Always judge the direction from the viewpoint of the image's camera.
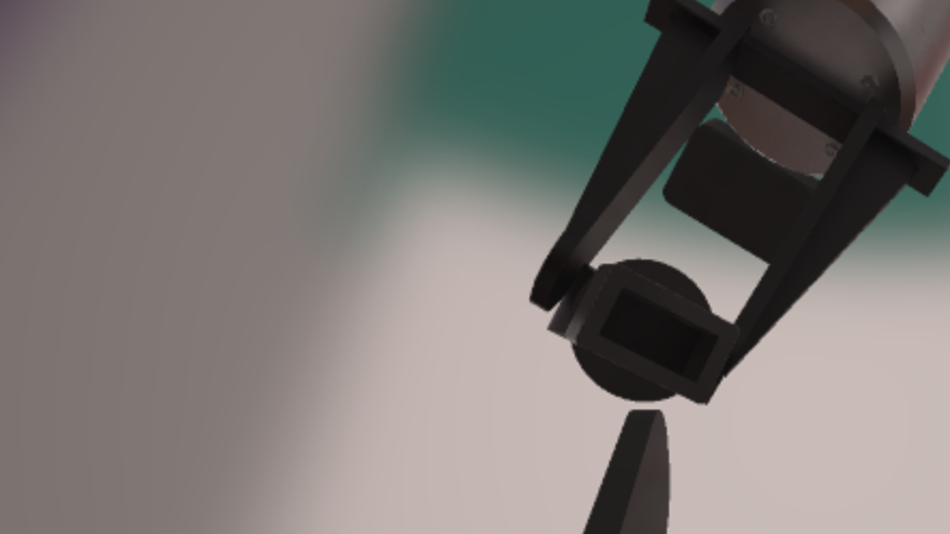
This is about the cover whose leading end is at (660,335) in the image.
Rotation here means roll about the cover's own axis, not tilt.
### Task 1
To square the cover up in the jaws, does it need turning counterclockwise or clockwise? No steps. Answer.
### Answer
Clockwise
